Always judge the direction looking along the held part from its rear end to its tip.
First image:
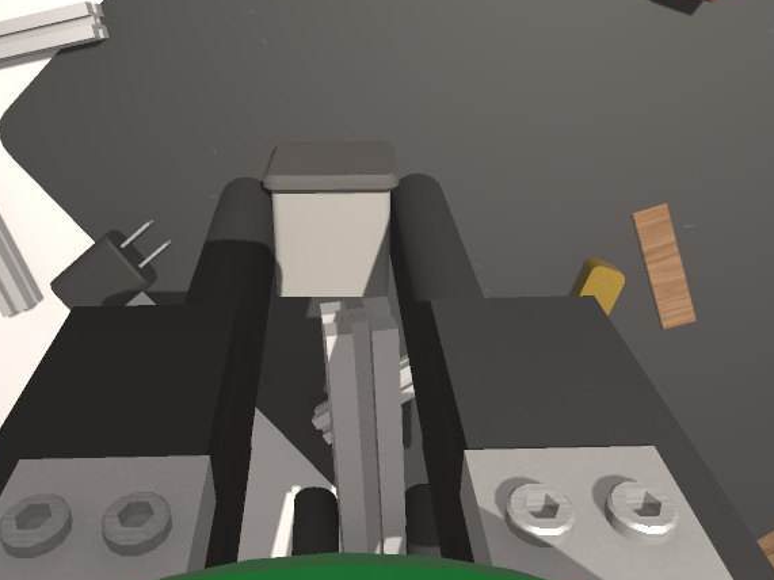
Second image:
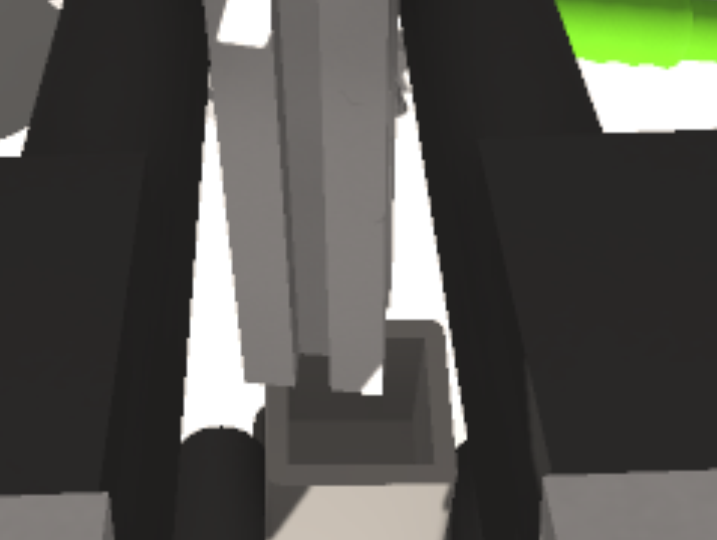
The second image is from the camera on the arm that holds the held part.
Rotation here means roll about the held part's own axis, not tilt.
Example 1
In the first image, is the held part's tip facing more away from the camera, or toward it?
Toward
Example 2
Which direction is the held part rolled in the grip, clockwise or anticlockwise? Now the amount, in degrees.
8 degrees clockwise
